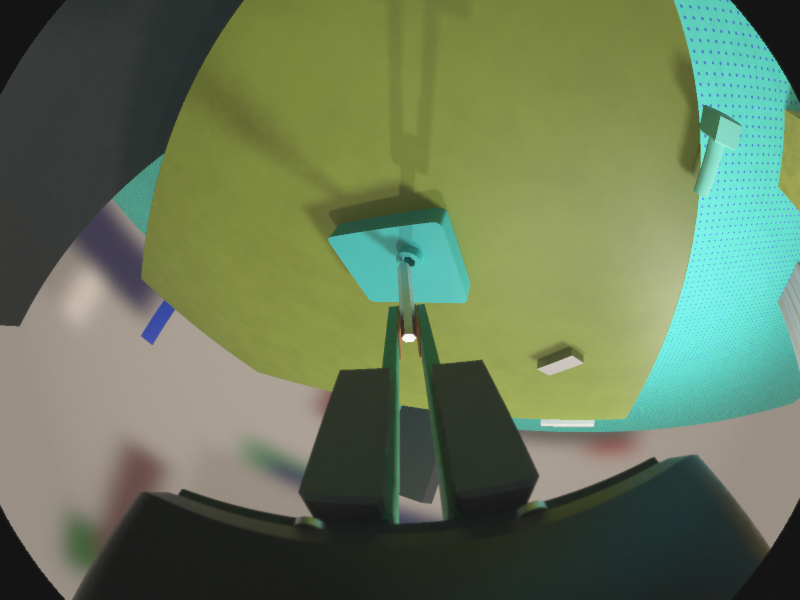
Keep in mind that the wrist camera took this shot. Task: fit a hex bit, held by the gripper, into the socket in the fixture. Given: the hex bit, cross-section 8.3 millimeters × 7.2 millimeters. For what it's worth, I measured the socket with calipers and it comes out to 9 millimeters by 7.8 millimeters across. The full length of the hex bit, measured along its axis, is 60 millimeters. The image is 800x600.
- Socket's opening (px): (408, 261)
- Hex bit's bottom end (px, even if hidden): (403, 266)
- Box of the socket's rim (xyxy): [402, 257, 414, 266]
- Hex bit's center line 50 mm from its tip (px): (408, 323)
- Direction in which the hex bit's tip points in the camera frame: [-0.03, -0.68, 0.73]
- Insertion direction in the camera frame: [0.32, -0.78, 0.54]
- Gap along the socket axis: 3.0 mm
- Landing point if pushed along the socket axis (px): (405, 263)
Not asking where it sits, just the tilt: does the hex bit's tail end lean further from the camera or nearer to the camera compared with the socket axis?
Nearer
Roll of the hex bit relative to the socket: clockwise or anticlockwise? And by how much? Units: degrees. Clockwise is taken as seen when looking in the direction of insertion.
Hard to tell from this view: probably between 26° clockwise and 3° anticlockwise. I'd look again from closer, or from another side.
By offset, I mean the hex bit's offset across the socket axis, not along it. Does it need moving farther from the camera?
No.
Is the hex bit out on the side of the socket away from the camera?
Yes
